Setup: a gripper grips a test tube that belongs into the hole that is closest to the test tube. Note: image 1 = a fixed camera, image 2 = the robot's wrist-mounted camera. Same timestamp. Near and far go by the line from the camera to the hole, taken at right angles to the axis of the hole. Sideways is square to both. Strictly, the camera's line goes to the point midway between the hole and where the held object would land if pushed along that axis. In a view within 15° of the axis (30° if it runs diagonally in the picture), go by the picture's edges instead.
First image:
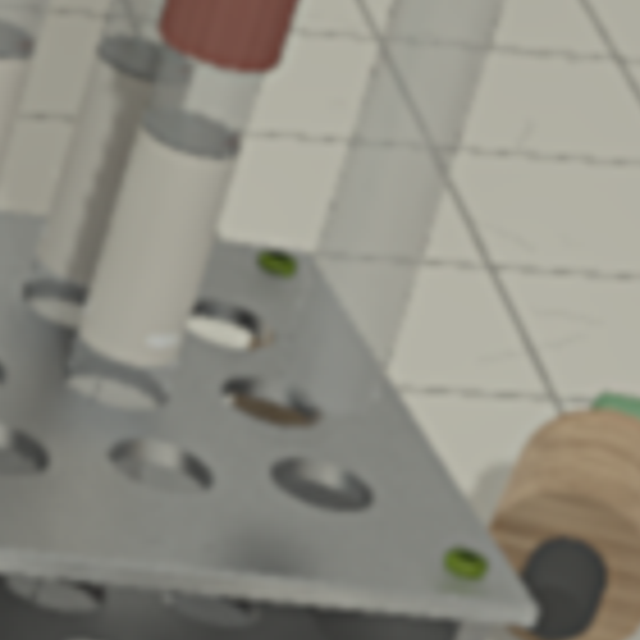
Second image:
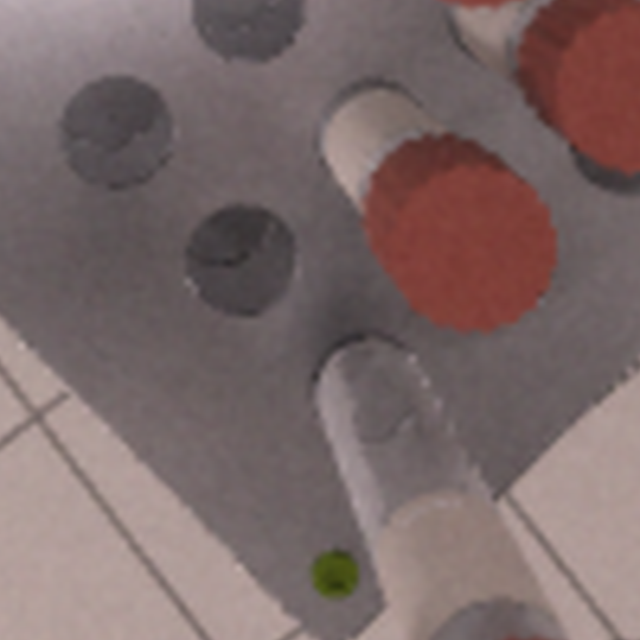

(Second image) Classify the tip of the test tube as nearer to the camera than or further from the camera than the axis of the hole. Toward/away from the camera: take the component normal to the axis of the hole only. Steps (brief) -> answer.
The second image: leading end at [371, 392], hole at [367, 388]
The first image: leading end at [325, 391], hole at [321, 484]
Let g be the gap along the axis, d the offset away from the second image's camera, and s the offset to the right in the second image
s ≈ 0.2 mm
In the second image it looks 0.4 mm out along the axis: 0.28 g + 0.96 d = 0.4
In the first image it looks 8.1 mm out along the axis: 0.91 g + 0.07 d + 0.41 s = 8.1
Solving: g = 9.0 mm, d = -2.2 mm
Answer: Nearer
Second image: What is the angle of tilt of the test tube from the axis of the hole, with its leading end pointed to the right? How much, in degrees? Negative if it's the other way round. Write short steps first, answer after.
Leading end at [371, 392]
50 mm back along its center line: [462, 594]
If it were straight, that would be at [481, 592]
The difference has a component of 17.5 px to the left
At about 15.69 px/mm, that's 17.5 / 15.69 = 1.1 mm
Its tail end leans asin(1.1 / 50) = 1° that way, so its leading end points to the right
Answer: 1
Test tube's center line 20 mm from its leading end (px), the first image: [387, 196]
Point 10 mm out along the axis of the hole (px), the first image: [352, 388]
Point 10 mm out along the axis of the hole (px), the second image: [383, 419]
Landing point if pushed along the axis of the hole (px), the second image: [356, 365]
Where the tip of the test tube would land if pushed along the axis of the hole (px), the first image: [297, 478]
